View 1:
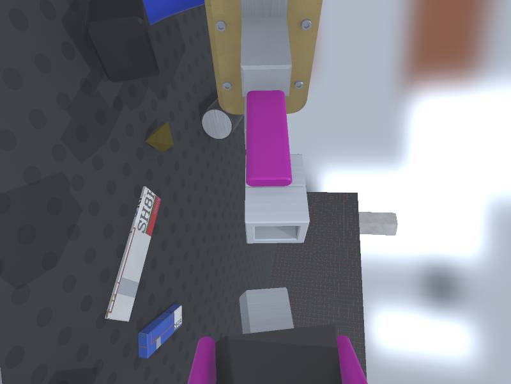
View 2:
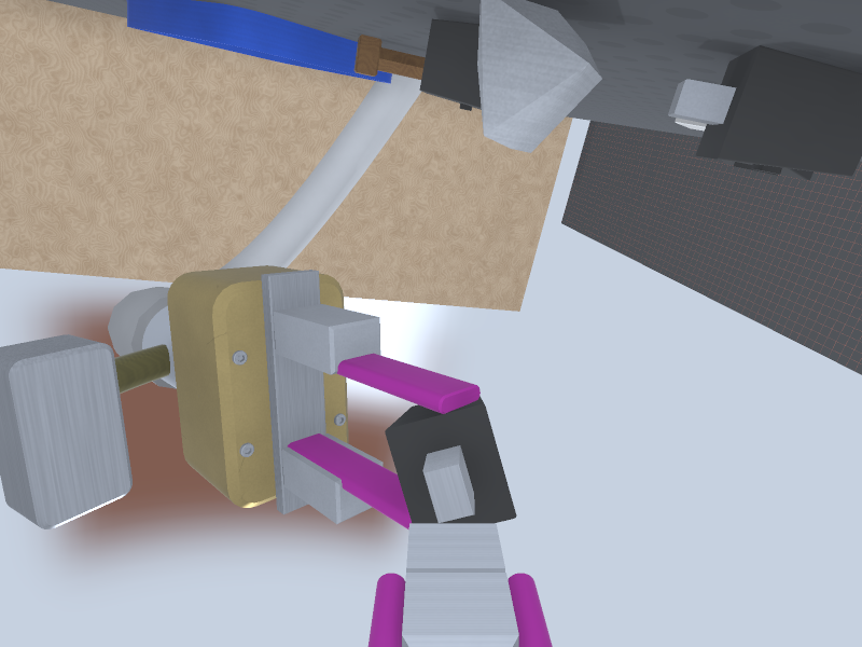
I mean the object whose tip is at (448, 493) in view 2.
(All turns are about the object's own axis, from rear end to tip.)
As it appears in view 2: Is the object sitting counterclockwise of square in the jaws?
yes

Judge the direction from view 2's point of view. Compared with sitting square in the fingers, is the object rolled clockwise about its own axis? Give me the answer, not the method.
no
